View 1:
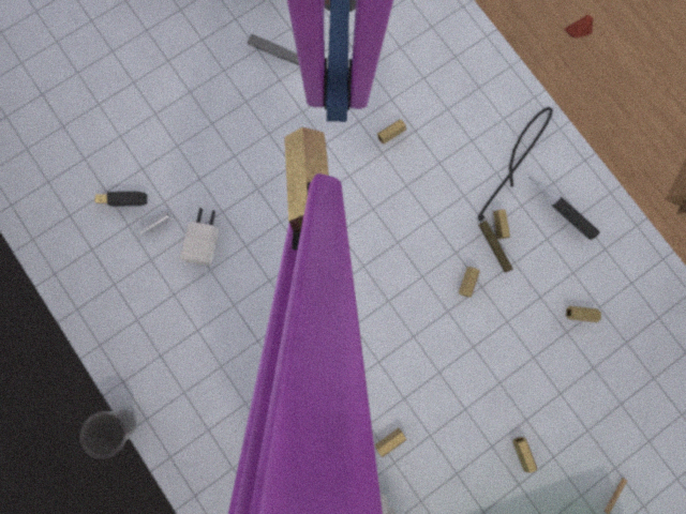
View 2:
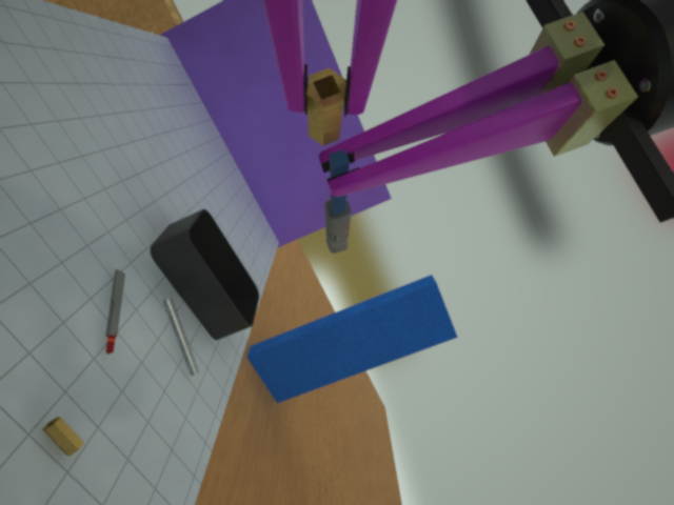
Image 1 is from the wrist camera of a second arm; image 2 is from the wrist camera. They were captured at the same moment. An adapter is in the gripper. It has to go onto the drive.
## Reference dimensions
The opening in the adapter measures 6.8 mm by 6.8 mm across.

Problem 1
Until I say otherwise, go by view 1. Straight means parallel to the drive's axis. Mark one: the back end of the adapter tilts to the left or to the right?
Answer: right
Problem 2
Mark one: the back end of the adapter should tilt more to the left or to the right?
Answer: left
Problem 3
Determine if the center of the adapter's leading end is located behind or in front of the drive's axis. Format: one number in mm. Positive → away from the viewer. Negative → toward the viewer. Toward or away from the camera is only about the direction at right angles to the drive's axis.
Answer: 3.3
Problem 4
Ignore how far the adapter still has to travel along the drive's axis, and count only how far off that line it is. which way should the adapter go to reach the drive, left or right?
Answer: right
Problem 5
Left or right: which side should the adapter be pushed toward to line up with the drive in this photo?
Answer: right
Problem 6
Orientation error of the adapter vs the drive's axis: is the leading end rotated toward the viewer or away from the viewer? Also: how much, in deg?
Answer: 0.7° away
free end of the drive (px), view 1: (336, 114)
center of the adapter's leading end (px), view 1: (305, 140)
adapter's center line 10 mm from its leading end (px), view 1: (307, 169)
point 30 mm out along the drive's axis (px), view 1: (334, 202)
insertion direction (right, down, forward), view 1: [0.02, -0.93, 0.36]
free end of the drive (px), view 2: (339, 158)
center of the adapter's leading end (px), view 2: (324, 130)
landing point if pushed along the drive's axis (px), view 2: (325, 141)
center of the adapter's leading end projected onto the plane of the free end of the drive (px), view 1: (307, 119)
